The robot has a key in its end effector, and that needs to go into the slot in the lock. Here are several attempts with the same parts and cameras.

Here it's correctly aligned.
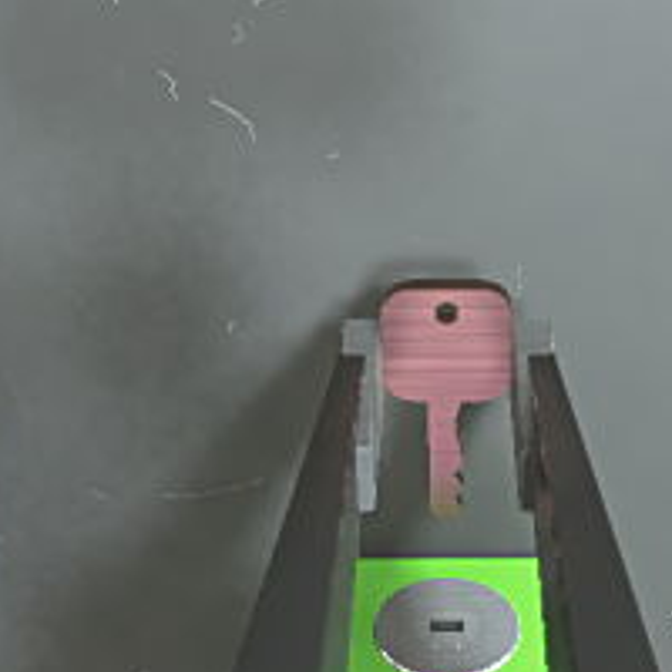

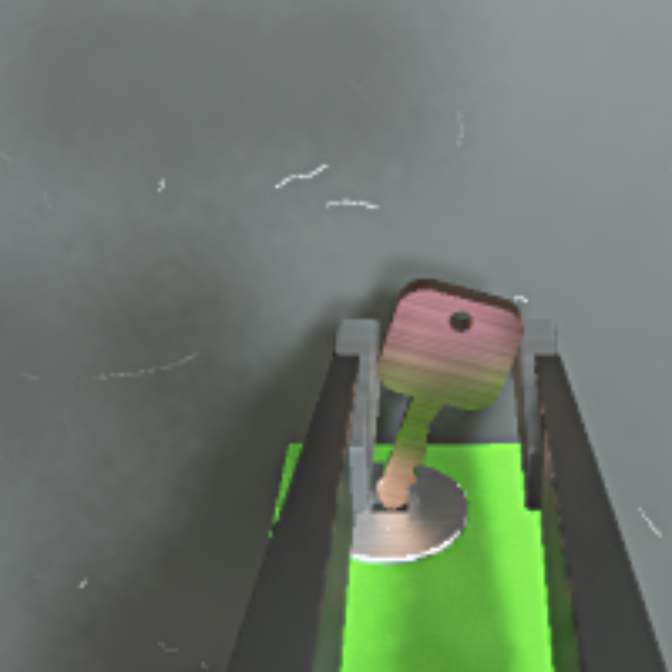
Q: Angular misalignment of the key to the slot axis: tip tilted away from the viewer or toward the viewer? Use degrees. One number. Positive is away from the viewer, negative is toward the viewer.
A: 6
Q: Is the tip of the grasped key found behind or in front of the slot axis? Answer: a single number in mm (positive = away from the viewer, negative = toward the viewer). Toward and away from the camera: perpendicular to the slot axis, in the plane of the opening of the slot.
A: 0.3
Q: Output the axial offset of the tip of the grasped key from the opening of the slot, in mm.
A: 0.5
